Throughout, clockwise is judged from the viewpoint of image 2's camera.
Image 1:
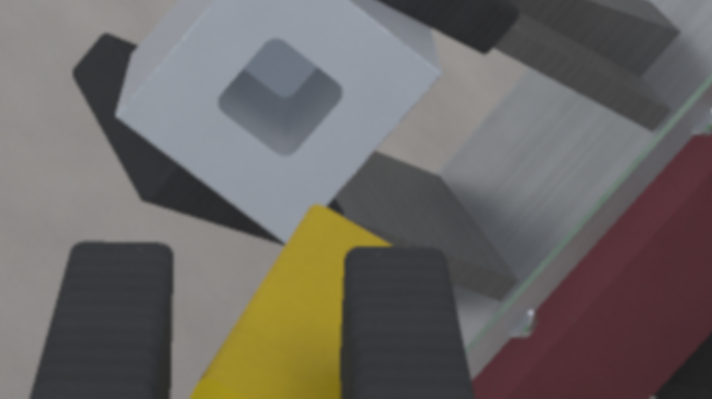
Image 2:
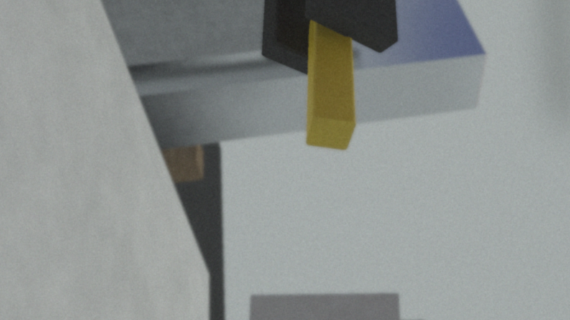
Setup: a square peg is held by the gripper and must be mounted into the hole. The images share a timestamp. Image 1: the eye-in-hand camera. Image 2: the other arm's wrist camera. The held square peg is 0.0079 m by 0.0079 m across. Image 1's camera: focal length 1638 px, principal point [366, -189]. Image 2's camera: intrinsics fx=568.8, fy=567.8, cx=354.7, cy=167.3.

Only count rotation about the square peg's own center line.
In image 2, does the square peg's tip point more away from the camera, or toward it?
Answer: Toward
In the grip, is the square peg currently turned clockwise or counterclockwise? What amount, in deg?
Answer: Counterclockwise, 26.2°
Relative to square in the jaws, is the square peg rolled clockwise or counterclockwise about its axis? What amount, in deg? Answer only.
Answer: Counterclockwise, 26.2°
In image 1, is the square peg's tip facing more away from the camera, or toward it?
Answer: Away
